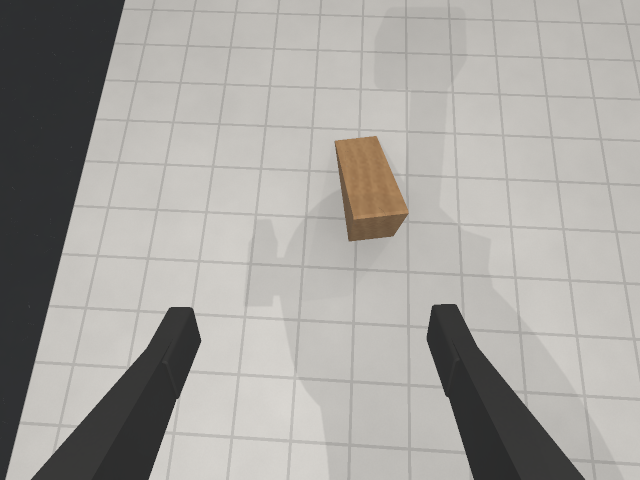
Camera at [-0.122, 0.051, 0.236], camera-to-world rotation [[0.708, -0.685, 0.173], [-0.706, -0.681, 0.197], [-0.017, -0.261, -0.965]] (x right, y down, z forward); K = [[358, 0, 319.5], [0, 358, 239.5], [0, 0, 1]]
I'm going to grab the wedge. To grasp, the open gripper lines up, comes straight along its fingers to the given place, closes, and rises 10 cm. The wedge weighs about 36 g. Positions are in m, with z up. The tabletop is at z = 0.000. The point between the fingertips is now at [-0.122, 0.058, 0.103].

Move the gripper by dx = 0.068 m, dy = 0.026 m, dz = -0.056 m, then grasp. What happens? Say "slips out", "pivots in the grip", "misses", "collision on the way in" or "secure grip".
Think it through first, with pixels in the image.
Open fingertips: [296, 206] and [446, 204]
Their height above the table: 0.047 m
Way in: clear.
The fingers overlap it by 0.006 m from their tips.
Width at the pads: 0.030 m
Once gripped, the pads press on it head-on.
Weight: about 36 g
Center of mass: [367, 193]
The pads can hold that.
Answer: secure grip

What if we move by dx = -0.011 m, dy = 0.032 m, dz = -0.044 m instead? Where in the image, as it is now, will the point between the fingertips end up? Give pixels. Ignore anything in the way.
[255, 296]

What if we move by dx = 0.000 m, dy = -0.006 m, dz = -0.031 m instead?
[325, 336]

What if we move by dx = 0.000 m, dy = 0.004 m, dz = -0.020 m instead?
[307, 317]

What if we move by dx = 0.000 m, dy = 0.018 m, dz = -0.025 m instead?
[285, 295]
